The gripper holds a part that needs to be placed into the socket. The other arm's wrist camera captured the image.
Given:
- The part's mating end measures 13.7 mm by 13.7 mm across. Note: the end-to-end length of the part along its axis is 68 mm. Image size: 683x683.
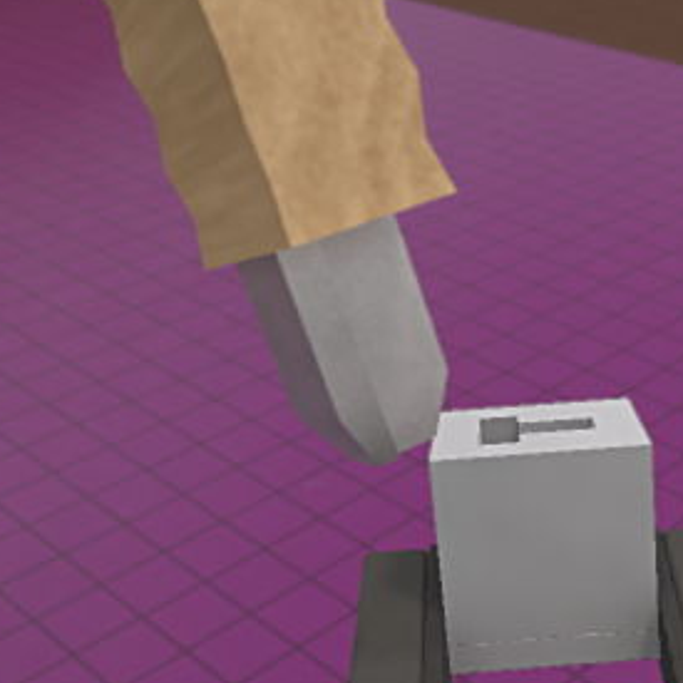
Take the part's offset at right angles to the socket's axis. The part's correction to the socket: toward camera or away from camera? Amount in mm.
Away from camera, 27.6 mm.
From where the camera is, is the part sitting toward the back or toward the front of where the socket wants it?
front
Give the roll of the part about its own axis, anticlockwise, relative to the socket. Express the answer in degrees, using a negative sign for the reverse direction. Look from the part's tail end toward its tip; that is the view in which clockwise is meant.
28.1
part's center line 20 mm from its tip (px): [328, 257]
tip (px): [398, 449]
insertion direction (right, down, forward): [0.06, 0.94, 0.33]
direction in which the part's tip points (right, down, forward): [0.30, 0.90, 0.31]
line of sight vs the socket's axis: 76.8 degrees
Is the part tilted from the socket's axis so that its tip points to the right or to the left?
right
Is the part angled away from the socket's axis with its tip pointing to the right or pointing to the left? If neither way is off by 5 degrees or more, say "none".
right
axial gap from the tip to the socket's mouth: 5.4 mm
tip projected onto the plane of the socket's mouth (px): [404, 499]
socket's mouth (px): [536, 427]
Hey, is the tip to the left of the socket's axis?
yes
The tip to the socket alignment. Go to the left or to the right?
right
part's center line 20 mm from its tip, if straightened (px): [376, 247]
